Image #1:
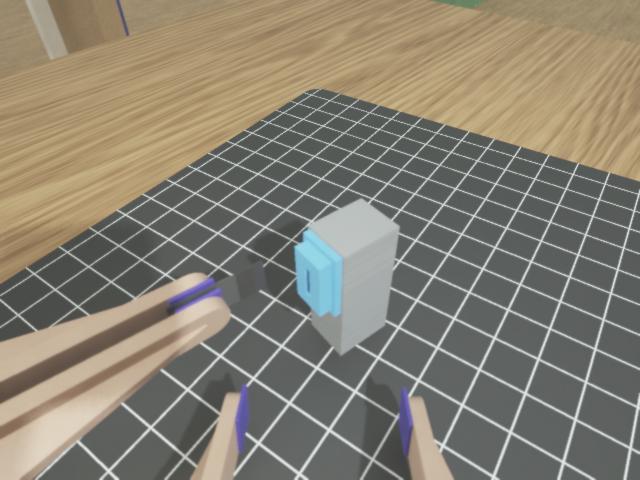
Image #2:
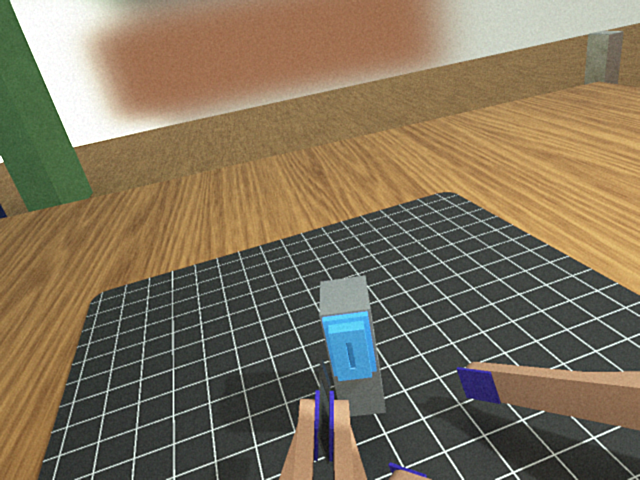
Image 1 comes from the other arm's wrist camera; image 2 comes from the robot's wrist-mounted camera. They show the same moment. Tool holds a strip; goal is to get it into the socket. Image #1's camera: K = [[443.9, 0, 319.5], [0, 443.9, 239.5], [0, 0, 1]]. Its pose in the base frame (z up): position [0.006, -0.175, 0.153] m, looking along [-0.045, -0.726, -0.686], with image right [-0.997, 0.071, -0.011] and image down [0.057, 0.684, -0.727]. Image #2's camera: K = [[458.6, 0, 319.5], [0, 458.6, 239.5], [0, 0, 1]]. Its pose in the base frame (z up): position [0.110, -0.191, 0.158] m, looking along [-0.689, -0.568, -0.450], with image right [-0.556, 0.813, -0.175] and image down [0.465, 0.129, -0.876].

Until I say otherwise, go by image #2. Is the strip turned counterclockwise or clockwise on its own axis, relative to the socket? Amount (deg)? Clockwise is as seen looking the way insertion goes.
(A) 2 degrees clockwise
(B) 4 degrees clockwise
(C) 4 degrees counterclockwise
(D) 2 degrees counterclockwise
C
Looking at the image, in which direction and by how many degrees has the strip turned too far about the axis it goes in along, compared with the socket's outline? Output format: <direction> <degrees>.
counterclockwise 4
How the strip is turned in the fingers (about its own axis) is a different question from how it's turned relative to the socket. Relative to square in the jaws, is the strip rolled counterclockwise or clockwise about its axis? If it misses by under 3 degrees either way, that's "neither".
Counterclockwise
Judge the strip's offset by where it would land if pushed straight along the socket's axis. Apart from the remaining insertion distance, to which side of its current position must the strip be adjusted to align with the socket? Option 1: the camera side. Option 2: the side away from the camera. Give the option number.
2
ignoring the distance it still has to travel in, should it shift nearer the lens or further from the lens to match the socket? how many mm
further from the lens, 3 mm
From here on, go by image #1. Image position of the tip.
(264, 273)
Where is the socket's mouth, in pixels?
(307, 282)
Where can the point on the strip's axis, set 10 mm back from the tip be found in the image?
(237, 287)
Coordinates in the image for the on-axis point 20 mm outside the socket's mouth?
(256, 311)
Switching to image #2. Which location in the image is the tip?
(325, 371)
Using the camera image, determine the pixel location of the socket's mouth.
(350, 356)
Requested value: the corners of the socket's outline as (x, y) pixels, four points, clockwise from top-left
(346, 343), (351, 343), (355, 368), (350, 368)
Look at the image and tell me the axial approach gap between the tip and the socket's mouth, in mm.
11 mm
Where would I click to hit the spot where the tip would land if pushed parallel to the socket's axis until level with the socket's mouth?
(325, 350)
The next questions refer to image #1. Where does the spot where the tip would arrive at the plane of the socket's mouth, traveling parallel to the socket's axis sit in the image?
(291, 259)
